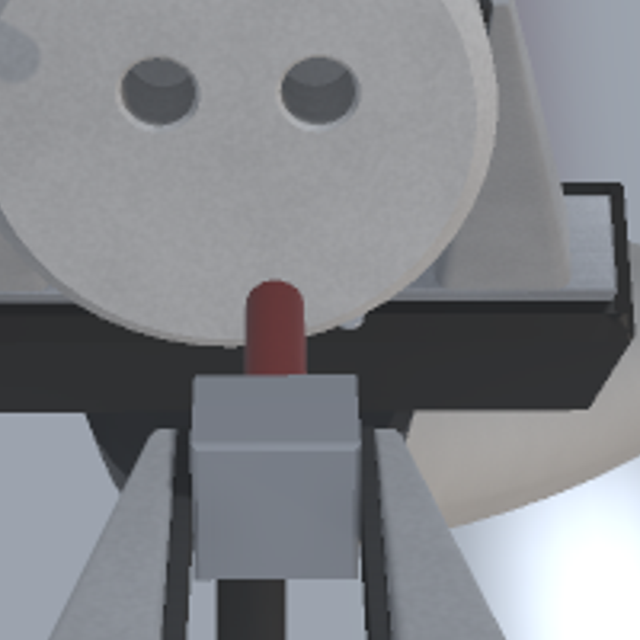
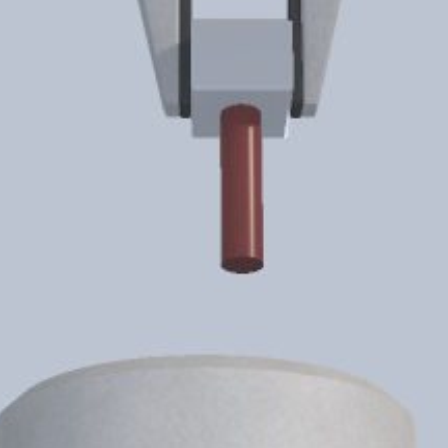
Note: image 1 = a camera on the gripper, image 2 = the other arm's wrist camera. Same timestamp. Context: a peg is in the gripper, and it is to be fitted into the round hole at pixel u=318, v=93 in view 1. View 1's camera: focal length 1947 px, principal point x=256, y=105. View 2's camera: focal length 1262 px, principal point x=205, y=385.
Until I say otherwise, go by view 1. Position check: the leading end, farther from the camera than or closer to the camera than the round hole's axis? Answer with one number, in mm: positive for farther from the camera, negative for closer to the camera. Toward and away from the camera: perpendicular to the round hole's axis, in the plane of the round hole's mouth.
15
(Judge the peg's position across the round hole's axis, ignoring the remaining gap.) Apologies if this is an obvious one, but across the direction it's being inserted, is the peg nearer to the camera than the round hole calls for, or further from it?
further
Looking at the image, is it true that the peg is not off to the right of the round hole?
Yes
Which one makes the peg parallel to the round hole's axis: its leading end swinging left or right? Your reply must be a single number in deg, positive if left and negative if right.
0.0
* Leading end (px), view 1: x=274, y=305
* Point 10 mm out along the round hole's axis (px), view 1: x=320, y=135
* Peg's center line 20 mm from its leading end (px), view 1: x=275, y=419
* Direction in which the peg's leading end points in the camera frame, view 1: [0.01, -0.42, 0.91]
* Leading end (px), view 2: x=242, y=265
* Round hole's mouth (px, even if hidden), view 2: x=273, y=424
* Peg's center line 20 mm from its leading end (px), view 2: x=241, y=134
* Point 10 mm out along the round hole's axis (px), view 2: x=271, y=358
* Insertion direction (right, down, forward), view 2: [0.00, 0.95, -0.31]
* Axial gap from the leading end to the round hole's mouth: 18 mm
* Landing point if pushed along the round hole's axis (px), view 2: x=243, y=393
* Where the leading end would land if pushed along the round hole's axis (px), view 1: x=274, y=218
